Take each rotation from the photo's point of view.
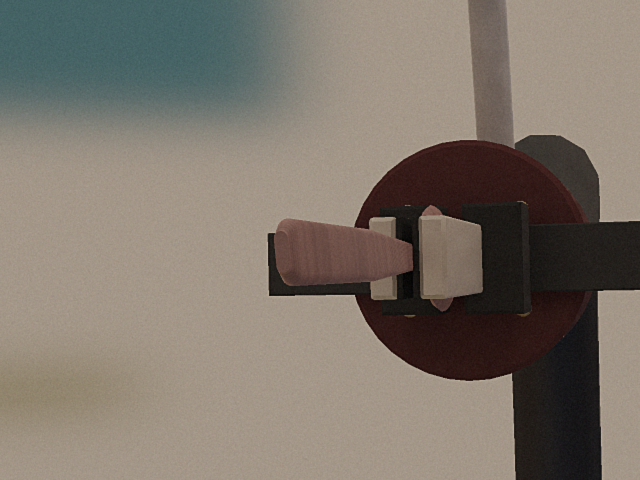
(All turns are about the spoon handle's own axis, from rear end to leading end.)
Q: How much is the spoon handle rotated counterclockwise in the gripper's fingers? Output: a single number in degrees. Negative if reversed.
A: 5

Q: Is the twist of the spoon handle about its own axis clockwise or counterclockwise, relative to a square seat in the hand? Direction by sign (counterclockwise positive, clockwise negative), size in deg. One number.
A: 5
